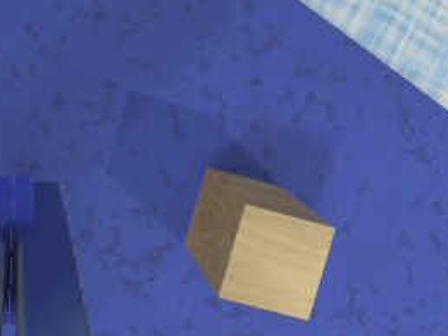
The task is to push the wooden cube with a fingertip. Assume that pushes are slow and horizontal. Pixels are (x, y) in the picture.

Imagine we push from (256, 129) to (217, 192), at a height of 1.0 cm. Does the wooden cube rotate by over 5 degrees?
Yes
